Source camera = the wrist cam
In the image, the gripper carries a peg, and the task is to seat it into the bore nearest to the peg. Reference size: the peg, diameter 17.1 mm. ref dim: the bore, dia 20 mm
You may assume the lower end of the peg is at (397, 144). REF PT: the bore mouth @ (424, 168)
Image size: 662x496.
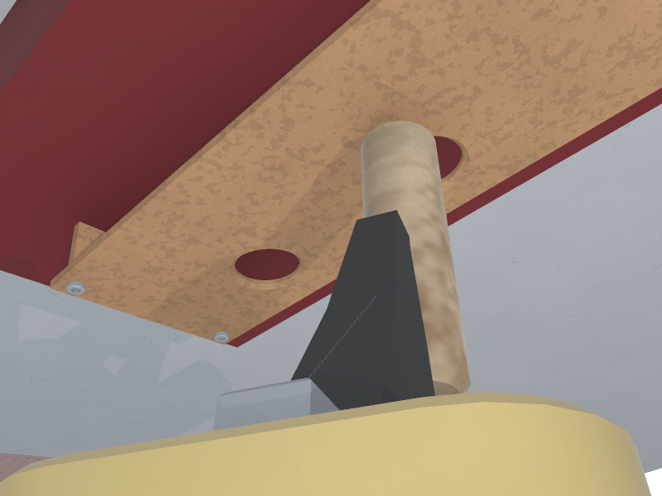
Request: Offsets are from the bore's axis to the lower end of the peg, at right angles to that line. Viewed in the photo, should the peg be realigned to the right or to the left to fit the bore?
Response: Right
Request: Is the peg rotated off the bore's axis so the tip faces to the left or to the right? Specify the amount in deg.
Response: right, 5°
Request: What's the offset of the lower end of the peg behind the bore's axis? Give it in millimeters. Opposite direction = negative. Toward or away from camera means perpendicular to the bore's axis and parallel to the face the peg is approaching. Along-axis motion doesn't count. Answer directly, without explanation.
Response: -16
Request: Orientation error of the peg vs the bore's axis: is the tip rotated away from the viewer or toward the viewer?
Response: away
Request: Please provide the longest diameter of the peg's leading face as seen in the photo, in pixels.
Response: 57 px
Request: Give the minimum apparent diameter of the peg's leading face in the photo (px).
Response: 42 px
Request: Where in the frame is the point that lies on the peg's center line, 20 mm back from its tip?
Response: (403, 208)
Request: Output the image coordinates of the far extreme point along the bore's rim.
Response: (430, 191)
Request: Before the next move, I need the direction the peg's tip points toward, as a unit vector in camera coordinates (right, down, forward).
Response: [0.00, -0.79, 0.62]
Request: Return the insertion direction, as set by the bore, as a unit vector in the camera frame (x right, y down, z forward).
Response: [-0.10, -0.82, 0.56]
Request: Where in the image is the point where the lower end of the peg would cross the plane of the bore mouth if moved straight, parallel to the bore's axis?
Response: (394, 129)
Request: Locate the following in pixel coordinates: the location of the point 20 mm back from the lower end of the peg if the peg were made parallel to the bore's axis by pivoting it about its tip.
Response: (412, 212)
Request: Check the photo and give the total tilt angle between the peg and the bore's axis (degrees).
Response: 7°
